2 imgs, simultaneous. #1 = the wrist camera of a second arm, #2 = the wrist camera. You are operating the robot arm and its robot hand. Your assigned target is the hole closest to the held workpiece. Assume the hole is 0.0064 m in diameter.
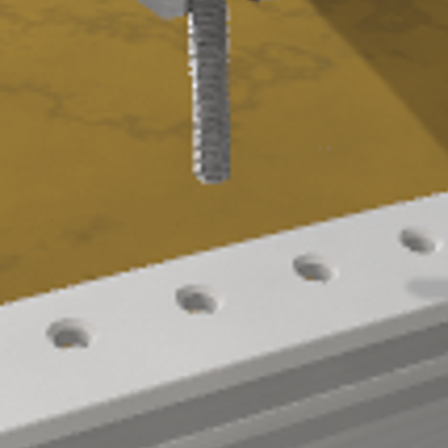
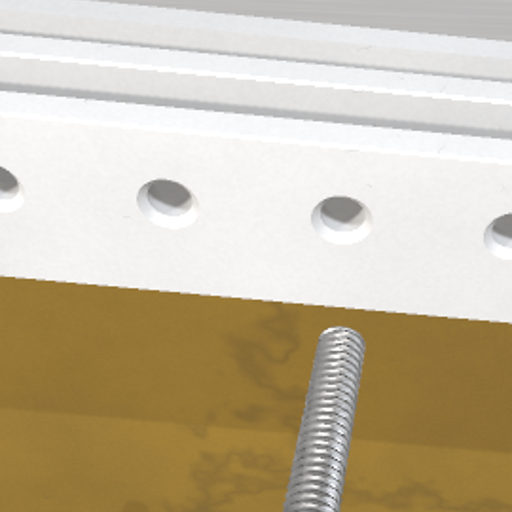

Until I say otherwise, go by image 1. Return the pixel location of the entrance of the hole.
[199, 299]
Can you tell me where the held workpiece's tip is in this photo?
[212, 175]
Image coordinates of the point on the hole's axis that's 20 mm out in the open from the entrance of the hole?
[206, 203]
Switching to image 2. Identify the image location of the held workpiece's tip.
[342, 342]
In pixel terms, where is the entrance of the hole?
[342, 220]
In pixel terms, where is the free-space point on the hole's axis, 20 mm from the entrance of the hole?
[330, 323]
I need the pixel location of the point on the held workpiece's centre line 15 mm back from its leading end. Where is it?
[325, 435]
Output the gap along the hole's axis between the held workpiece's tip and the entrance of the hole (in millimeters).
24.2
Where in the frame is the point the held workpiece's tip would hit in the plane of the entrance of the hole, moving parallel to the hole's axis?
[354, 214]
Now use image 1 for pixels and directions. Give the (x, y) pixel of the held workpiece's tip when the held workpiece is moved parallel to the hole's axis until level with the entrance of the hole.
[204, 292]
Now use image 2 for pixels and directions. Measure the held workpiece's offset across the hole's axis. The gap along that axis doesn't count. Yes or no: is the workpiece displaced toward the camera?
Yes
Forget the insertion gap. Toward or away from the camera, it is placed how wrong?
Too much toward the camera
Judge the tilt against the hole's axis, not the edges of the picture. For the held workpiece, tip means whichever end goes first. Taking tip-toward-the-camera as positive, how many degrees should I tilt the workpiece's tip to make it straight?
3 degrees
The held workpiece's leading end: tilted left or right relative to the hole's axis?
right
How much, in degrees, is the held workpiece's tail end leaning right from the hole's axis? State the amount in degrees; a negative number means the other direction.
-3
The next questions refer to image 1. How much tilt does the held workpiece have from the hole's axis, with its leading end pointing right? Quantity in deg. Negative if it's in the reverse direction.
4
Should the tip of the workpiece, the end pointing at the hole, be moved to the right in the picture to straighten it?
No
